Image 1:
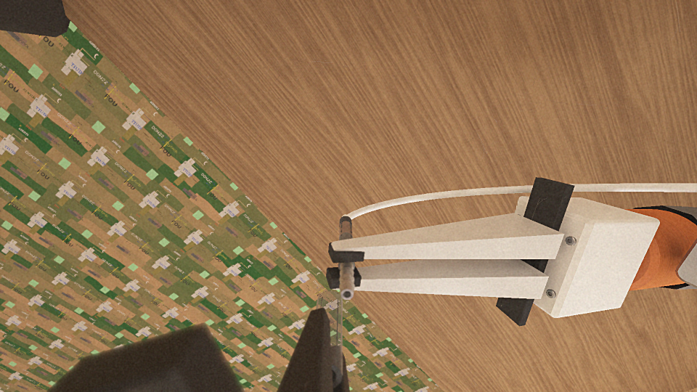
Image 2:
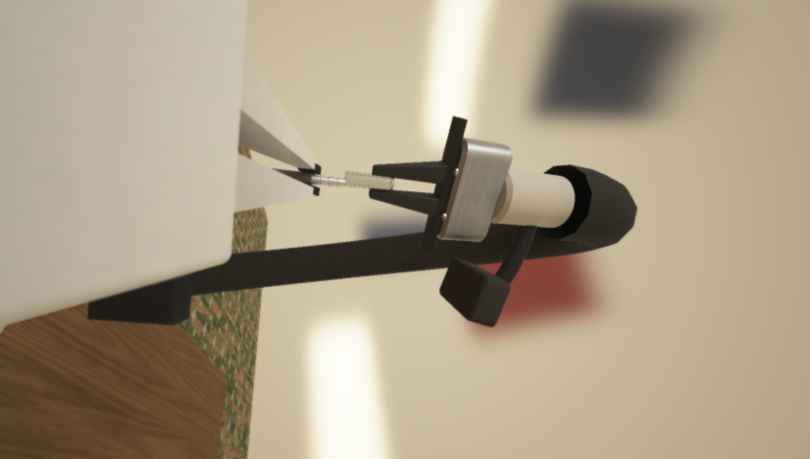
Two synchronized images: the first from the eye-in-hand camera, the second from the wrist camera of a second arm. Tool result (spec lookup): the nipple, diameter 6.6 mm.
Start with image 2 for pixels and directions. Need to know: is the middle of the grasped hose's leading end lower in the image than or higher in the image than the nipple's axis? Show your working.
Leading end at [345, 178], nipple at [345, 183]
Gap along the axis ≈ 0.1 mm
Pushed straight on, it lands at [344, 178]
Its miss has a component of 4.4 px up in the image
Scale that way ≈ 1.53 px/mm
Offset = 4.4 / 1.53 = 2.9 mm
Answer: Higher

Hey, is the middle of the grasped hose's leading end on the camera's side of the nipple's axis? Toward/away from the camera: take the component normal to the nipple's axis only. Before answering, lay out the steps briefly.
Image 2: leading end at [345, 178], nipple at [345, 183]
Image 1: leading end at [329, 300], nipple at [347, 294]
Let g be the gap along the axis, d the offset away from image 2's camera, and s the offset downward in image 2
s ≈ -2.9 mm
In image 2 it looks -0.4 mm out along the axis: 1.0 g - 0.08 d = -0.4
In image 1 it looks -7.1 mm across the axis (right is positive): -1.0 d + 0.02 s = -7.1
Solving: g = 0.2 mm, d = 7.0 mm
Answer: No

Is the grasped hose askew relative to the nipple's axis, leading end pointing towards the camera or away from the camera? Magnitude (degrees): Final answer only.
0°

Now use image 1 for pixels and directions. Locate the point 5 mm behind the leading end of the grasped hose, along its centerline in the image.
[329, 309]

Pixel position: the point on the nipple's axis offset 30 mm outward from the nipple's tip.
[348, 359]

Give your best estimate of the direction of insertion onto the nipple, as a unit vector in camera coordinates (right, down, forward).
[-0.02, -0.28, 0.96]

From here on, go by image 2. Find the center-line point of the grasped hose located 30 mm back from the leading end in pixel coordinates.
[388, 183]

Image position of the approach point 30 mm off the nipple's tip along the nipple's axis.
[390, 187]

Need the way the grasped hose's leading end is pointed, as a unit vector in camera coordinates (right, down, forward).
[-0.96, -0.07, -0.28]

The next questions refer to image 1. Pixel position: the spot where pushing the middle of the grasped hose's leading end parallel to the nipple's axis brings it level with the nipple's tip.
[329, 300]
